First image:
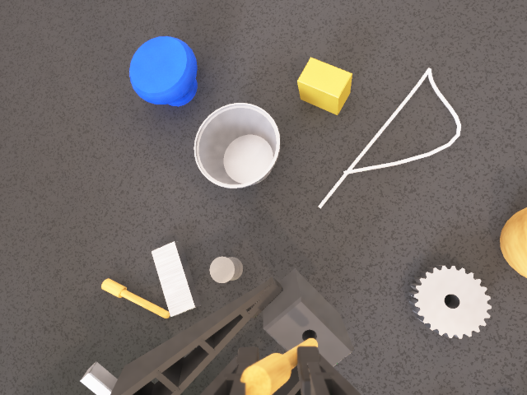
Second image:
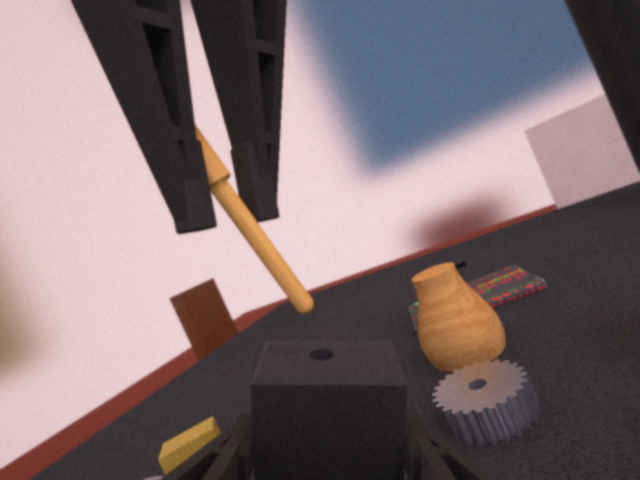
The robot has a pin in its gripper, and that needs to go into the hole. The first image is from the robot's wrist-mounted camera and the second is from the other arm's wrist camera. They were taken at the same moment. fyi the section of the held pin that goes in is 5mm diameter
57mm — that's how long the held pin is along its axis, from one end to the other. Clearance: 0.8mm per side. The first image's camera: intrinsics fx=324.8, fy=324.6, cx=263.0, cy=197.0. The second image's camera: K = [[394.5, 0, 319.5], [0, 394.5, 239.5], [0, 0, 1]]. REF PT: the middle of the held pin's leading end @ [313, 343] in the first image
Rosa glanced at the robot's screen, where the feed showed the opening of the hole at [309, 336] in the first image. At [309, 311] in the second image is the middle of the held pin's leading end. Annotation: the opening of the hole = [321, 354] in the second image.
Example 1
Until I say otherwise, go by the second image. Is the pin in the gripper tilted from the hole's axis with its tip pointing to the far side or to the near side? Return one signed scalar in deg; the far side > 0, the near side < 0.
-1
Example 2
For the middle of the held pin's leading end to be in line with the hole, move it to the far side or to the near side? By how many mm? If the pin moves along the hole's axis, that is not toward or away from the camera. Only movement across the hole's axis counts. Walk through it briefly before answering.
The second image: tip at [309, 311], hole at [321, 354]
The first image: tip at [313, 343], hole at [309, 336]
Let g be the gap along the axis, d the offset away from the second image's camera, and s the offset to the right in the second image
s ≈ -3.0 mm
In the second image it looks 11.0 mm out along the axis: 0.9 g + 0.44 d + 0.01 s = 11.0
In the first image it looks 0.8 mm across the axis (right is positive): 0.84 d + 0.54 s = 0.8
Solving: g = 10.8 mm, d = 2.9 mm
Answer: 2.9 mm to the near side
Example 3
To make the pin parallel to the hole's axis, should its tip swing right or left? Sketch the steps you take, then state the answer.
Tip at [309, 311]
30 mm back along its center line: [242, 218]
If it were straight, that would be at [308, 197]
The difference has a component of 66.6 px left
At about 3.96 px/mm, that's 66.6 / 3.96 = 16.8 mm
Its tail end leans asin(16.8 / 30) = 34° that way, so its tip points right
Answer: Left
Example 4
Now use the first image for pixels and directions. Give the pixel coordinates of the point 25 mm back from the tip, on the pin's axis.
[294, 357]
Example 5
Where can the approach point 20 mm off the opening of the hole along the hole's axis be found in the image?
[316, 369]
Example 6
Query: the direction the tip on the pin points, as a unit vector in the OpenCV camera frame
[0.39, 0.22, 0.89]
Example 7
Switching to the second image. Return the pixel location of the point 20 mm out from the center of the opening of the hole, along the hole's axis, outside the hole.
[321, 280]
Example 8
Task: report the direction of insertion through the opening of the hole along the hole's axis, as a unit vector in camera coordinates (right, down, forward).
[0.01, 0.99, 0.17]
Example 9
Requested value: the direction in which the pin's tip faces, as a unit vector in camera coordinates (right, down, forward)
[0.57, 0.81, 0.14]
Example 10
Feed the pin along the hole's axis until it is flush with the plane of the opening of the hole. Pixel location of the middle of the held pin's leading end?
[310, 349]
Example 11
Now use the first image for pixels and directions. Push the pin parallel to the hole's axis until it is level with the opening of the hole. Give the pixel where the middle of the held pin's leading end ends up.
[309, 327]
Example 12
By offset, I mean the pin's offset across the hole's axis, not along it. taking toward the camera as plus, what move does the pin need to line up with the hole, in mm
-4.1 mm
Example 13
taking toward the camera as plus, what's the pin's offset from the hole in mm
+4.1 mm
